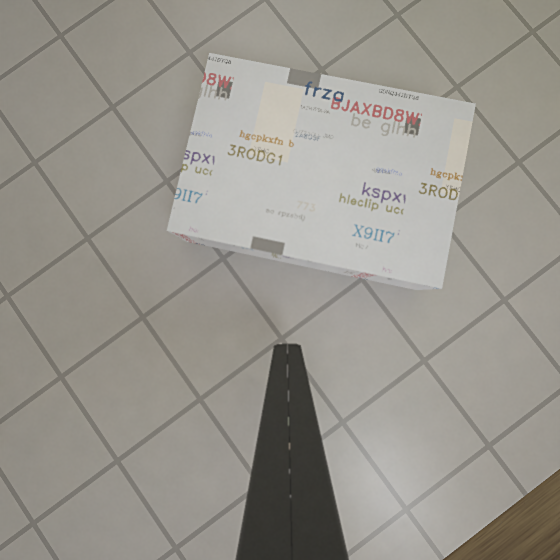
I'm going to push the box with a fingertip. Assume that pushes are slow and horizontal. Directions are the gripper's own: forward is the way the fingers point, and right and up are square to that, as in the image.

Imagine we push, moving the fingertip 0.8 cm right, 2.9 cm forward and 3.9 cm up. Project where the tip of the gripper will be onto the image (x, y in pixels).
(306, 226)

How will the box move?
It slides along with almost no turn.
